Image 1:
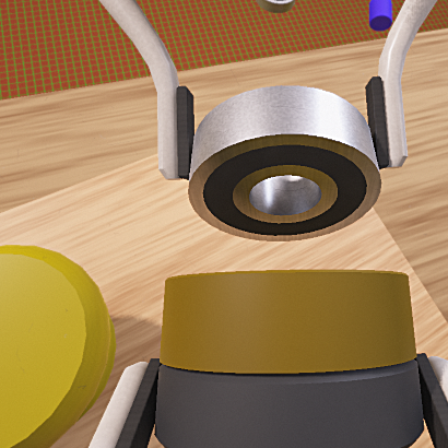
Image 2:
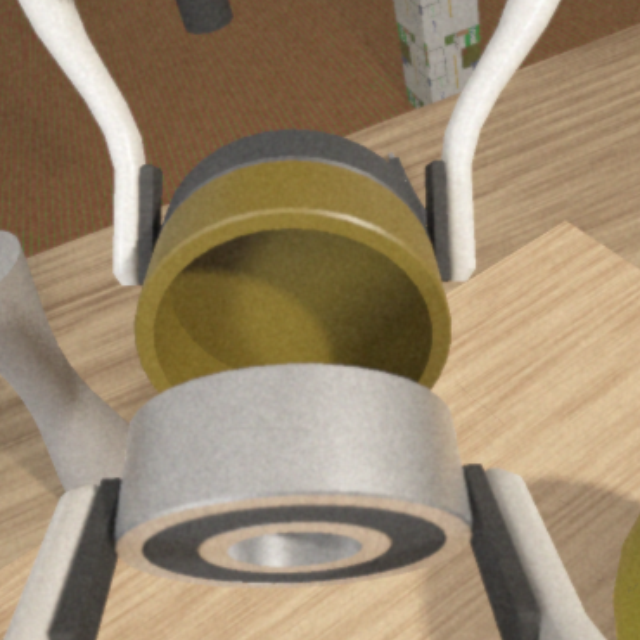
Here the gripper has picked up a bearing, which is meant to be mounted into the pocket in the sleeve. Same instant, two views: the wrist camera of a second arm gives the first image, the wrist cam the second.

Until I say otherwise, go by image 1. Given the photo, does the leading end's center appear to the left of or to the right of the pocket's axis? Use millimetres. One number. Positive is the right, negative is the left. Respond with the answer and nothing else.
0
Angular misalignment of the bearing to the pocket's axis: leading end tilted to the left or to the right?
Right
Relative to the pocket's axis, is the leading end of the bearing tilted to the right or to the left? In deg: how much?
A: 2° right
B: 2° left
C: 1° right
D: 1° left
A
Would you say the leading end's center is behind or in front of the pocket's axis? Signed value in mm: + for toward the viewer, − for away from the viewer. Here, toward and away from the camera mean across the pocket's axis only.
0
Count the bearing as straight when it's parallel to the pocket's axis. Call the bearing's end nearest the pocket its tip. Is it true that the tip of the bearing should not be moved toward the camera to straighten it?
Yes
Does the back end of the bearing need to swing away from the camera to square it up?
No
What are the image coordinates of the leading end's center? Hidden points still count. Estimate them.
[285, 196]
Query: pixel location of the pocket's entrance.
[286, 277]
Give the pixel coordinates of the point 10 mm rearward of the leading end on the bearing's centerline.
[283, 156]
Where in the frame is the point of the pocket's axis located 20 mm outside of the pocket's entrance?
[285, 173]
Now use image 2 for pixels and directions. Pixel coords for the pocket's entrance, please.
[292, 344]
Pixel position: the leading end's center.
[291, 436]
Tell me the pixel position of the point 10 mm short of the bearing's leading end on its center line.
[294, 531]
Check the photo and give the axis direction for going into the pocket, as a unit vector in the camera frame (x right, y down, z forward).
[0.00, -0.46, 0.89]
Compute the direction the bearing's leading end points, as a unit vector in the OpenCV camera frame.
[-0.04, -0.73, 0.68]
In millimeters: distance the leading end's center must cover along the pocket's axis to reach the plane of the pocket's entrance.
15 mm
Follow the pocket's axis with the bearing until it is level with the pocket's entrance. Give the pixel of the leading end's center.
[292, 344]
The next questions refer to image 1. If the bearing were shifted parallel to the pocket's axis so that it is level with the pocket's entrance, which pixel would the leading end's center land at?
[286, 277]
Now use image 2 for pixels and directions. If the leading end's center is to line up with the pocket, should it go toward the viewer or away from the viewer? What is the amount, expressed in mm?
0 mm
